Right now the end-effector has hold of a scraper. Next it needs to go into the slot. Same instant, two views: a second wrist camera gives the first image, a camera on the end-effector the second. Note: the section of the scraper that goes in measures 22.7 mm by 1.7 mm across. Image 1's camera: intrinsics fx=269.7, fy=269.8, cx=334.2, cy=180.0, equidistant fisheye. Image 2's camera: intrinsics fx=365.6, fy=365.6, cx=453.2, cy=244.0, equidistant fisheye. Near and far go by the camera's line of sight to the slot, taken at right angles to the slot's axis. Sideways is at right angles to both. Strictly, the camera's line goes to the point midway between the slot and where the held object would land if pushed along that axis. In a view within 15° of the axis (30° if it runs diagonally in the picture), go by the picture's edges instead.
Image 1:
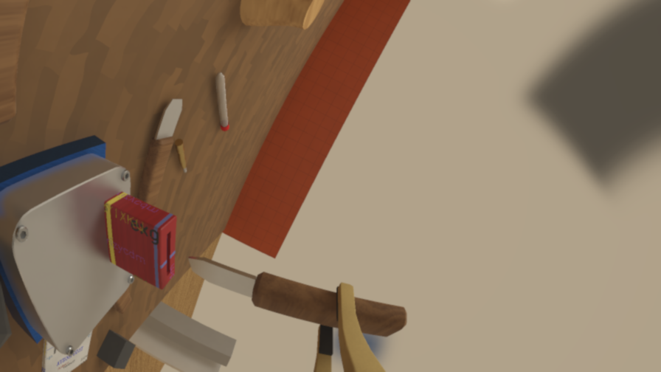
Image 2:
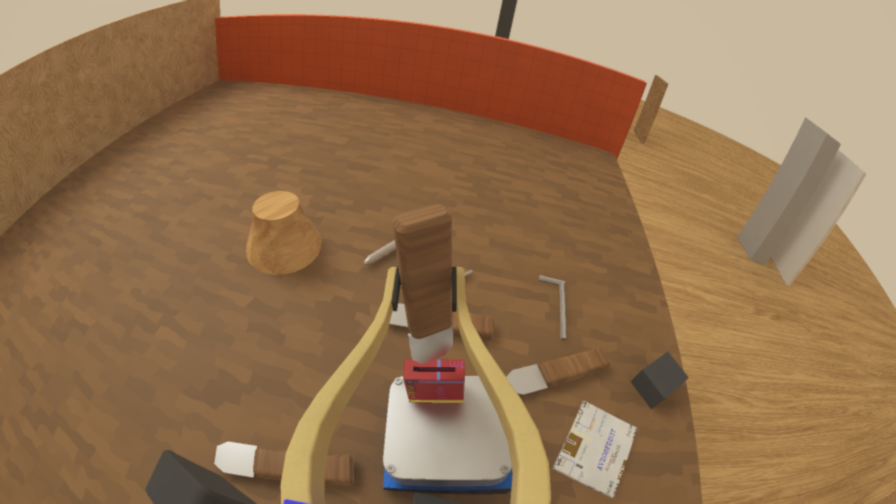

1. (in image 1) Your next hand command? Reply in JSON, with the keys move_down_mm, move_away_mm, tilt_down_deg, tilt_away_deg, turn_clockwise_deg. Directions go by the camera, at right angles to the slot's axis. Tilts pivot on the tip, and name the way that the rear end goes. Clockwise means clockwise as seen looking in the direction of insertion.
{"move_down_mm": 0.2, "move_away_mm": -0.2, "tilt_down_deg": 0, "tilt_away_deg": 0, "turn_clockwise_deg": 25}
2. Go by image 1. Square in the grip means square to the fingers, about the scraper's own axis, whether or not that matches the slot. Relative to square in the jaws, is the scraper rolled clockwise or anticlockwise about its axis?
Anticlockwise
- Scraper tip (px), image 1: (190, 264)
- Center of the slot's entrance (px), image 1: (168, 254)
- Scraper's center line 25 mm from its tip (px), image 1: (243, 284)
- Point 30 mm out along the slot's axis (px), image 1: (228, 279)
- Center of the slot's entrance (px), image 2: (434, 369)
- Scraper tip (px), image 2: (433, 359)
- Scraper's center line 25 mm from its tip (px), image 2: (430, 333)
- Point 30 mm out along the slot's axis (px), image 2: (431, 341)
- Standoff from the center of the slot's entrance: 11.5 mm
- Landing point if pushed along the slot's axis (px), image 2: (434, 369)
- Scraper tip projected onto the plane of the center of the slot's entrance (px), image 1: (168, 254)
